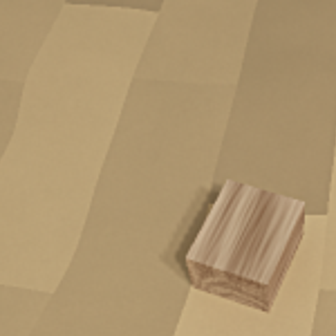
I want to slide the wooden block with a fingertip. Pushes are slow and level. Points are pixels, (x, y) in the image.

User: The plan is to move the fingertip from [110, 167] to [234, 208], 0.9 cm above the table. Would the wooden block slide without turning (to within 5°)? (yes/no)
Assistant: no
